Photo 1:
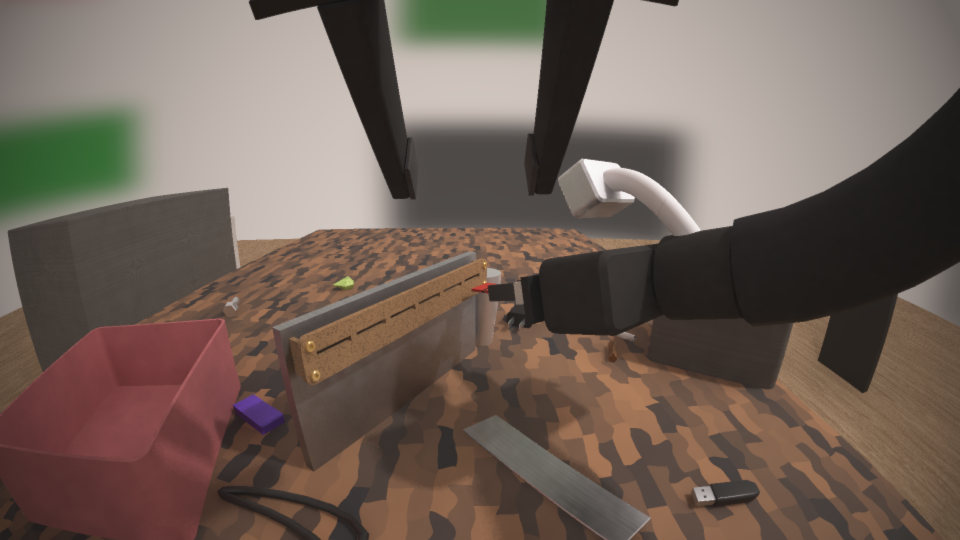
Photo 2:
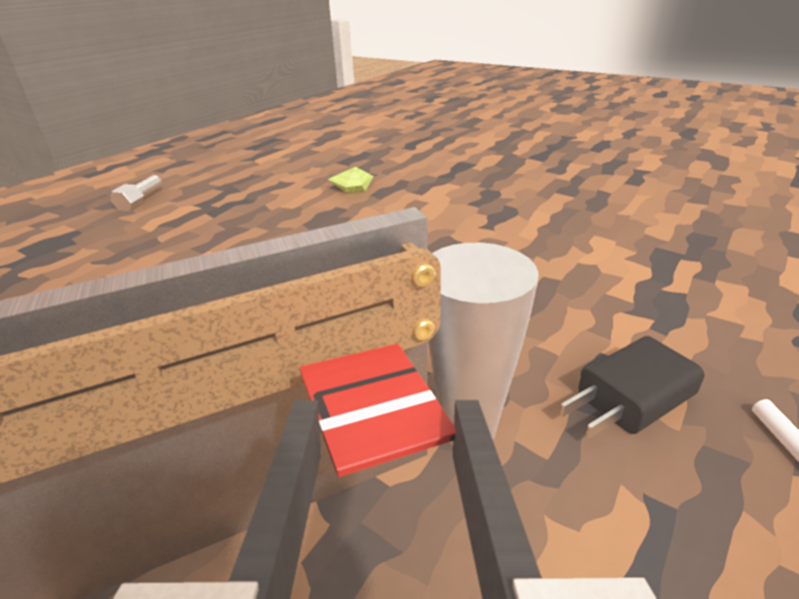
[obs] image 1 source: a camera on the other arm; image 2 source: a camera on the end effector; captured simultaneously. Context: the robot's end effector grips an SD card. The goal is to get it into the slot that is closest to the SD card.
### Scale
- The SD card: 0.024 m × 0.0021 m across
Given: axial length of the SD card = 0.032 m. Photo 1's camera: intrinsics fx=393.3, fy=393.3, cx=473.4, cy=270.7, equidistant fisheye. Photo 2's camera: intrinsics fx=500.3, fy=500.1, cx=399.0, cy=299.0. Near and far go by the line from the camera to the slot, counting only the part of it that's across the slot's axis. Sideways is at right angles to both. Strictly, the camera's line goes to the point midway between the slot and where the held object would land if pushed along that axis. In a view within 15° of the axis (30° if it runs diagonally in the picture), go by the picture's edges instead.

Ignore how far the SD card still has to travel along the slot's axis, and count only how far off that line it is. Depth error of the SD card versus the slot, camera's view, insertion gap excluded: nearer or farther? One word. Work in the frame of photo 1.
nearer
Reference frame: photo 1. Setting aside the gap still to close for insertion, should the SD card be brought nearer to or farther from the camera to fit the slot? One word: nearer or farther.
farther
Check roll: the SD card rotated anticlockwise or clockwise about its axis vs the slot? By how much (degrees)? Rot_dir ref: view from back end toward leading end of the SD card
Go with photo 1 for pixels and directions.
2.8° clockwise
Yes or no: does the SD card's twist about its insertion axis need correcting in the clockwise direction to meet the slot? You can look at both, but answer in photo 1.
No
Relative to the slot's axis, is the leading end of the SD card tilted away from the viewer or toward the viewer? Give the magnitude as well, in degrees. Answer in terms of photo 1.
4.4° away
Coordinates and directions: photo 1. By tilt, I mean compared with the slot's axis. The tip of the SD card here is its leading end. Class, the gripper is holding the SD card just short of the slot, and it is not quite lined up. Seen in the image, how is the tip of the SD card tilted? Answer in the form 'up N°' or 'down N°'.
down 2.1°
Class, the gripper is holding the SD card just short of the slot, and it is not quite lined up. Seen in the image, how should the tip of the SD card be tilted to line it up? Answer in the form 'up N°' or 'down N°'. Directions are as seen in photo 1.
up 2.1°
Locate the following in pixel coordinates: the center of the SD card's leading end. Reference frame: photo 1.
(479,286)
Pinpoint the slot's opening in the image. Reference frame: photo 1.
(472,278)
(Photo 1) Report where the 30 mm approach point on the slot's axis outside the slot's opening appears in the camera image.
(504,283)
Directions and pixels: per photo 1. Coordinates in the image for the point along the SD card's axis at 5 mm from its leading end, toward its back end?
(484,287)
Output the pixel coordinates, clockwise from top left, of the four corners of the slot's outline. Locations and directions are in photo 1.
(464,280), (479,272), (479,276), (464,284)
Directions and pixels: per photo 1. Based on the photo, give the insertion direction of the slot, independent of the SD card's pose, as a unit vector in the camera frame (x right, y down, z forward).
[-0.87, -0.13, 0.47]
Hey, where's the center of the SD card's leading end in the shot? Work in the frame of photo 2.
(350,357)
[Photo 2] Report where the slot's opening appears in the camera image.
(346,318)
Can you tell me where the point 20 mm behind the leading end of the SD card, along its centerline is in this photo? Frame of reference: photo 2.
(378,412)
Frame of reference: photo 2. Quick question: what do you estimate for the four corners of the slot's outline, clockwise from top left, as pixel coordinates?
(294,326), (393,298), (394,309), (296,338)
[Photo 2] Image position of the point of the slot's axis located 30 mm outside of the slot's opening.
(398,397)
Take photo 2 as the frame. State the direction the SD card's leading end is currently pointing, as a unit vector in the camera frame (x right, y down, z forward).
[-0.37, -0.46, 0.81]
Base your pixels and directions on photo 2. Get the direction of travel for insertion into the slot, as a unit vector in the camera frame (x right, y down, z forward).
[-0.43, -0.50, 0.75]
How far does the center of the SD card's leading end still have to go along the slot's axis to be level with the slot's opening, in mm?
8 mm
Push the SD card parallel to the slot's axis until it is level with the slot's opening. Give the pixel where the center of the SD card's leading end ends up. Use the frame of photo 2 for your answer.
(338,338)
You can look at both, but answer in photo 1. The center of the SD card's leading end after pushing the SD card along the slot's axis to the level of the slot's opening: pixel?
(470,285)
